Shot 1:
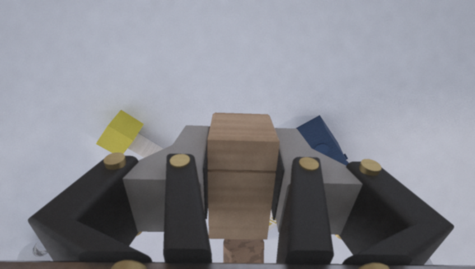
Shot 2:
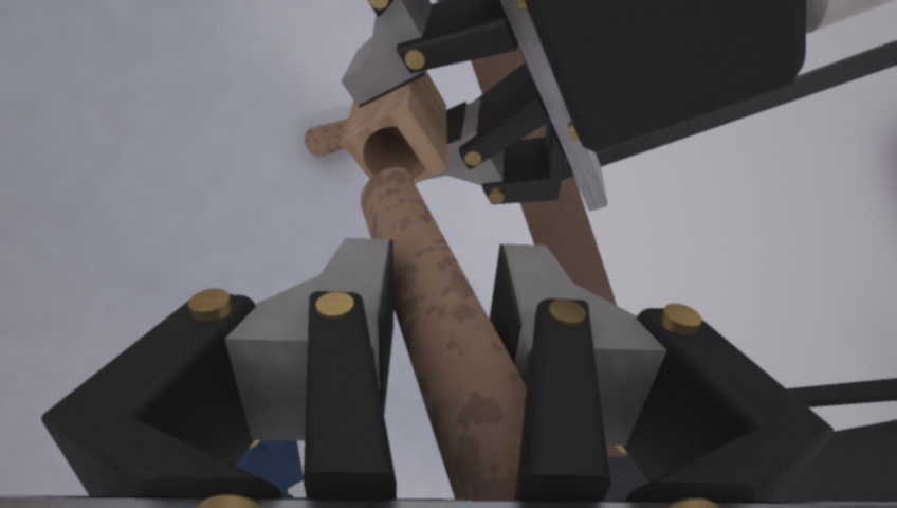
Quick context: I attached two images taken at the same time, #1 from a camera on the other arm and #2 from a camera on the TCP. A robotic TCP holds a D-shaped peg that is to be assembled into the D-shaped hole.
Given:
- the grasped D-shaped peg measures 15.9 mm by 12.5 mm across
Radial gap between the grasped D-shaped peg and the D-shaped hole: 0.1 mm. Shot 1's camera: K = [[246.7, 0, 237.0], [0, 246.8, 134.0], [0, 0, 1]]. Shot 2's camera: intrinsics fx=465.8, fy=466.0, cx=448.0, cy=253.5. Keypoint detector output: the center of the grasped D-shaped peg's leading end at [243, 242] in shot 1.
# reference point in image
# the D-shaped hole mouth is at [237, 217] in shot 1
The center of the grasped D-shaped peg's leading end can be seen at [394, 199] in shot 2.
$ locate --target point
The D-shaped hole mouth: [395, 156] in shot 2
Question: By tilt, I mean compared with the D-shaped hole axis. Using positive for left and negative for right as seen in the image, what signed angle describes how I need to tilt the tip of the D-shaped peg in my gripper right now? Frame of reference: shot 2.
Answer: -15°
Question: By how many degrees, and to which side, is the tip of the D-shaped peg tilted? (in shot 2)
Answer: 15° to the left
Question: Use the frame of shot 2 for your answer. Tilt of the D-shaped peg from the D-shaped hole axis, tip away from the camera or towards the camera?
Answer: Away
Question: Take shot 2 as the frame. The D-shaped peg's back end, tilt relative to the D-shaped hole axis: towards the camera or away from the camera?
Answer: Towards
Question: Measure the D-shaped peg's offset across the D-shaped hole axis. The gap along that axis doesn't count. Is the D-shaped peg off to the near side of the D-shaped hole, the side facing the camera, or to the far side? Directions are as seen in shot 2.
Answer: far
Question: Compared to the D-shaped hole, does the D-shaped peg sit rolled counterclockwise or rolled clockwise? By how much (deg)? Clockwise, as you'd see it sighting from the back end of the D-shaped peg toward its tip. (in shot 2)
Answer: Clockwise, 18°
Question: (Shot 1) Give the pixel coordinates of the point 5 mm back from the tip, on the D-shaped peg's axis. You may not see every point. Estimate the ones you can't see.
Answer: [243, 254]
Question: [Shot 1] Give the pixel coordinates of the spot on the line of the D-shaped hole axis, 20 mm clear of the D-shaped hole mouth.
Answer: [235, 256]
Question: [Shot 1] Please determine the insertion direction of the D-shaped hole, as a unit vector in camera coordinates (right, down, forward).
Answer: [0.04, -0.90, -0.43]
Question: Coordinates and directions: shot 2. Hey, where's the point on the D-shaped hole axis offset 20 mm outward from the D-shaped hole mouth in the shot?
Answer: [389, 205]
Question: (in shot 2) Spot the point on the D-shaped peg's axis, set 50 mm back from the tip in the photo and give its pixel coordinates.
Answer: [465, 356]
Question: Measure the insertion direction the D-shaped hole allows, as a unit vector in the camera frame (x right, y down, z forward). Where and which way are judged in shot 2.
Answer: [-0.01, -0.69, 0.72]
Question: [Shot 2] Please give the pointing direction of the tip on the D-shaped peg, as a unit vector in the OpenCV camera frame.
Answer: [-0.30, -0.56, 0.77]
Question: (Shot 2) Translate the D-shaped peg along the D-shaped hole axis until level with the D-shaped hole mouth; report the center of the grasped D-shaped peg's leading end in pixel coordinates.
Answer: [398, 166]
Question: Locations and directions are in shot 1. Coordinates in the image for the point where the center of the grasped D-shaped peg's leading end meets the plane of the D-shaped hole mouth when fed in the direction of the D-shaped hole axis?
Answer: [245, 215]
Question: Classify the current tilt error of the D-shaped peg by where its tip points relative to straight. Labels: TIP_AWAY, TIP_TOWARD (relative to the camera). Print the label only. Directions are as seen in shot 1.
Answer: TIP_AWAY
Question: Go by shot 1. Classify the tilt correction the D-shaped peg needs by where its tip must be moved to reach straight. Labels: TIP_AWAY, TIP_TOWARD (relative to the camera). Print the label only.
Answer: TIP_TOWARD
